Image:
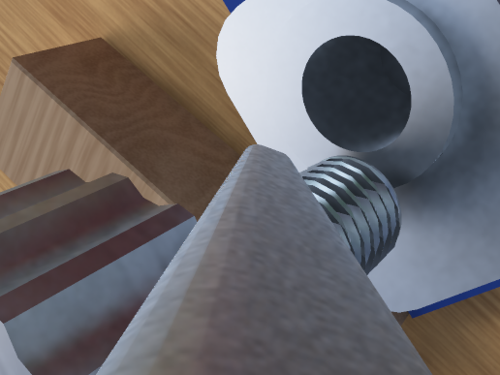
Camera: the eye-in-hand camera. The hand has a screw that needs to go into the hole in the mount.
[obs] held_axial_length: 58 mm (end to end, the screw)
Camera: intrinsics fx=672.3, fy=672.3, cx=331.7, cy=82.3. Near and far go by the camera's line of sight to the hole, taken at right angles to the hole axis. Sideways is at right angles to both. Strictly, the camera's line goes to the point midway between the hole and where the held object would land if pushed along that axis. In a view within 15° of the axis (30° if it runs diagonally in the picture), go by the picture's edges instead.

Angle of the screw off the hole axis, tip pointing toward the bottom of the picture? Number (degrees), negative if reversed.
3
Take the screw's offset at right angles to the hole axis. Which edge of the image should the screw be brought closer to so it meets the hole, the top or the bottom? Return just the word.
top
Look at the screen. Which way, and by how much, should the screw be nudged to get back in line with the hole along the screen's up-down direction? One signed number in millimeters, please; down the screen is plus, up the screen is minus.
-12 mm
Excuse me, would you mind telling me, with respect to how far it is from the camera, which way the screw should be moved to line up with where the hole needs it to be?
Nearer the camera
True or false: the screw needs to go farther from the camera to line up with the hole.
False
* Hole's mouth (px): (354, 94)
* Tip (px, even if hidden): (351, 207)
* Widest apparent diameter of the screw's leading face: 106 px
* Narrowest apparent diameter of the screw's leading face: 86 px
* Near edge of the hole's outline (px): (397, 59)
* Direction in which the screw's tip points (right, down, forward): [0.48, -0.20, 0.85]
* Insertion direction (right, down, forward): [0.45, -0.23, 0.87]
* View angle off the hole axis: 29°
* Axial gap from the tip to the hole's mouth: 4 mm
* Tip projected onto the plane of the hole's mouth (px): (362, 197)
